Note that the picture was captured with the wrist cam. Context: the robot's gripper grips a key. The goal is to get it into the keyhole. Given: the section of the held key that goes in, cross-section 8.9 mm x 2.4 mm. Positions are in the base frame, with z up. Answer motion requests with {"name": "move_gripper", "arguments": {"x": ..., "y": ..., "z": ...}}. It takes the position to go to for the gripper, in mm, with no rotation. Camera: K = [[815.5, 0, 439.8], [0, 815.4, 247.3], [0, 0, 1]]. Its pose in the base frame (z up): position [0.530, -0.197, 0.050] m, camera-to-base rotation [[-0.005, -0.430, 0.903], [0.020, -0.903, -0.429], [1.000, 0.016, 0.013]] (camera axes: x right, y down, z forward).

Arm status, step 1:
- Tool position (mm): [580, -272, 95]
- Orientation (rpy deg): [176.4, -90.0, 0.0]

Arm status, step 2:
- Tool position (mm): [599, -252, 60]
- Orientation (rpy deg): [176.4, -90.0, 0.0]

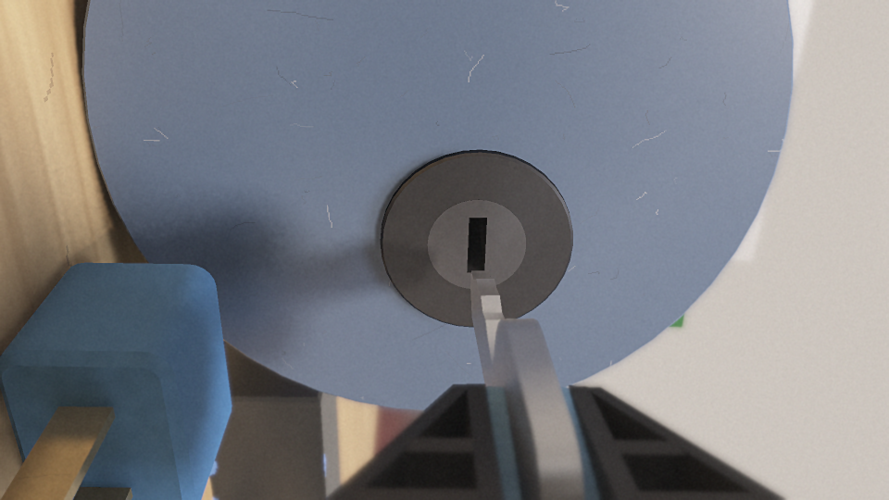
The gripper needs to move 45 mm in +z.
{"name": "move_gripper", "arguments": {"x": 599, "y": -252, "z": 105}}
